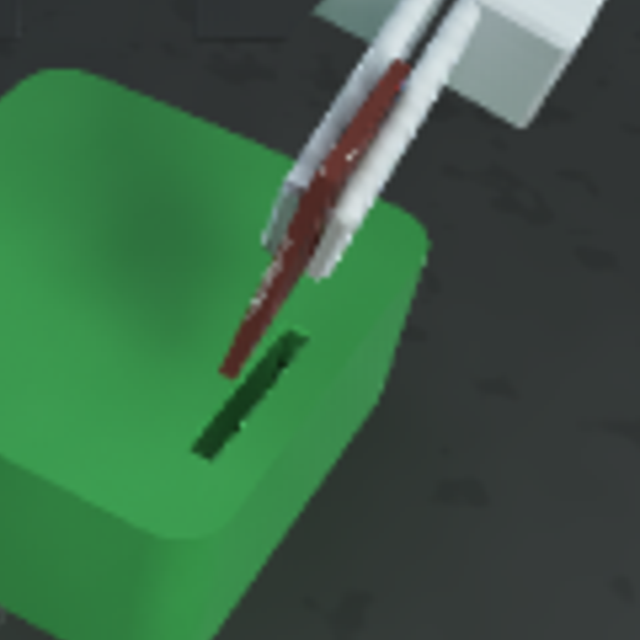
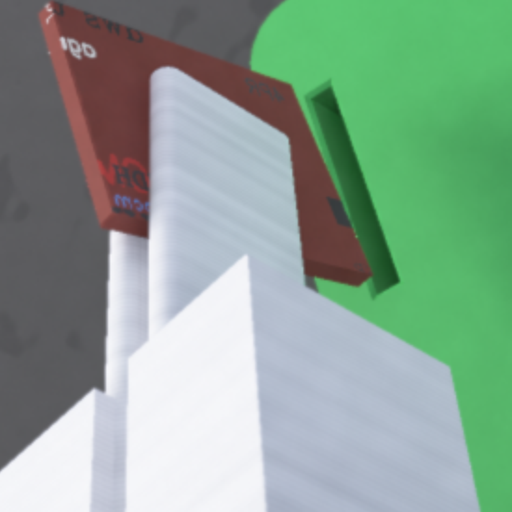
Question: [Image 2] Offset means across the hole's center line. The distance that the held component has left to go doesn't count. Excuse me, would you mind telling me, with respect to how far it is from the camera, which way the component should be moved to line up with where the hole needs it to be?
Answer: Farther from the camera

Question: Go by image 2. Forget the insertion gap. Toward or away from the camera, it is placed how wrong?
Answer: Too much toward the camera

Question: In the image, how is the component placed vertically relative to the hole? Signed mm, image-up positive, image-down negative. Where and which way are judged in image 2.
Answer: -1.0 mm

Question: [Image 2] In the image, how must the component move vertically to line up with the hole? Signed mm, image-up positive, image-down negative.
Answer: +1.0 mm

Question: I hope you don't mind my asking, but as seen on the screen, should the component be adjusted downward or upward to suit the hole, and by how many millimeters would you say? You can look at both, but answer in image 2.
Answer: Upward, 1.0 mm

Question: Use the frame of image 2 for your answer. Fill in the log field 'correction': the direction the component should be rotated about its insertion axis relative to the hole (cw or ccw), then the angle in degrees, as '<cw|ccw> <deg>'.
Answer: cw 5

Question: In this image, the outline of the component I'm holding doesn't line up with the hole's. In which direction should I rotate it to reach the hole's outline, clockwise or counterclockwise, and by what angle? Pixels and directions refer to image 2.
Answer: Clockwise, 5°.

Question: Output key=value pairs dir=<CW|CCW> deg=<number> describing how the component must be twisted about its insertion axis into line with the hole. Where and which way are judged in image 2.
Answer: dir=CW deg=5

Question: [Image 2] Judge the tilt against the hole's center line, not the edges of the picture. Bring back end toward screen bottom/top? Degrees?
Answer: Toward screen top, 8°

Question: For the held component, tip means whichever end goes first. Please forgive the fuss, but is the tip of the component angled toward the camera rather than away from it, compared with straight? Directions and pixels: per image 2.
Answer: Yes

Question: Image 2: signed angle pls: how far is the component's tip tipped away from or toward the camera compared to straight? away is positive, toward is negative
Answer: -6°

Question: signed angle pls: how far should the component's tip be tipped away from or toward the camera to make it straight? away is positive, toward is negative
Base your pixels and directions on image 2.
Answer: +6°
